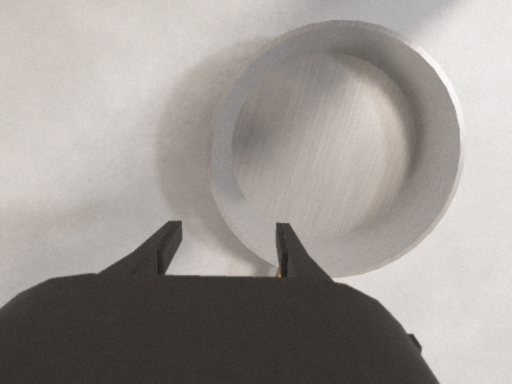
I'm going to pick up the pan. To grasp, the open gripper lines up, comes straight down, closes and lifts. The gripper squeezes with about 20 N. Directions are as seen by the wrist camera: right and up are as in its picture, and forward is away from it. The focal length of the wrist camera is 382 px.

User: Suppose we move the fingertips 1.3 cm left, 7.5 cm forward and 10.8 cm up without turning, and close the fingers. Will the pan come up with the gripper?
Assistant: No

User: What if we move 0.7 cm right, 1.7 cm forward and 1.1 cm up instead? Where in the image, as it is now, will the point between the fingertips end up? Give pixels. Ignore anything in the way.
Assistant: [246, 205]

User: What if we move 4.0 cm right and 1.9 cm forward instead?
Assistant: [310, 227]

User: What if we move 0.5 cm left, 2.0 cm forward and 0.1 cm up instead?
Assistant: [222, 224]

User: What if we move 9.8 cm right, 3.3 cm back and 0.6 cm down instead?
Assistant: [490, 255]
